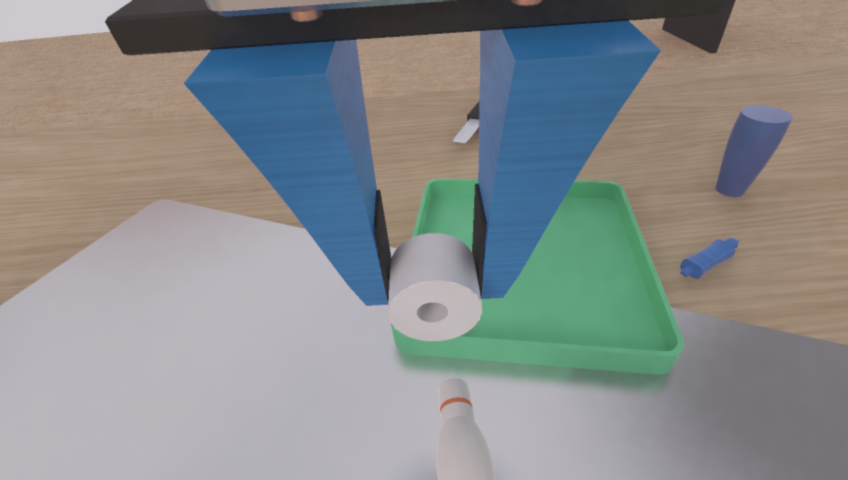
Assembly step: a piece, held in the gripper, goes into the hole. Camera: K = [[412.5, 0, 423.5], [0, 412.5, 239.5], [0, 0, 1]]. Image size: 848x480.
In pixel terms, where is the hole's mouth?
[432, 312]

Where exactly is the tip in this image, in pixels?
[453, 388]

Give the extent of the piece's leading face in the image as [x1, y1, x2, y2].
[437, 377, 468, 398]

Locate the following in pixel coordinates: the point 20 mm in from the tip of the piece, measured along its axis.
[464, 466]

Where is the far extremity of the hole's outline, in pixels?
[433, 322]

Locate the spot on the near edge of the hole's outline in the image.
[431, 302]

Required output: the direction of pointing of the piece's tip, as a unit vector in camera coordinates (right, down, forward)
[-0.06, -0.53, 0.84]

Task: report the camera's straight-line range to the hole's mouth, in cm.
11.3 cm

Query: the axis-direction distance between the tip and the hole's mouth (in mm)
17 mm

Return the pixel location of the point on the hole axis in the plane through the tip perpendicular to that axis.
[435, 367]

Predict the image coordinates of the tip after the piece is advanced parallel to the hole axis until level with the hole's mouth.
[448, 334]

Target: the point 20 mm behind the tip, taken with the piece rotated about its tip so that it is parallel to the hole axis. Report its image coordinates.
[460, 472]

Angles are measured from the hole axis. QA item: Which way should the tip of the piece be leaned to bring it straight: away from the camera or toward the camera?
The tip should be leaned 8° toward the camera.

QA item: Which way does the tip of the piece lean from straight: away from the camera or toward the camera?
The tip leans 8° away from the camera.

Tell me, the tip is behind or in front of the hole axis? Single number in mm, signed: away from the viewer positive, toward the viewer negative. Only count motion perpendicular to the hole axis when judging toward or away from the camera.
10

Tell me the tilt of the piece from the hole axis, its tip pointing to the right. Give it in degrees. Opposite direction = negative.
-3

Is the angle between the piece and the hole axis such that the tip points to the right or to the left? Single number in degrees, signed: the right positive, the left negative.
-3

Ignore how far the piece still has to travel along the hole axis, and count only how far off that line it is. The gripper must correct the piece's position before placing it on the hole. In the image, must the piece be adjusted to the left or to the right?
To the left

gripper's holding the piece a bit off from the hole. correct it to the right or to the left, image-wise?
to the left
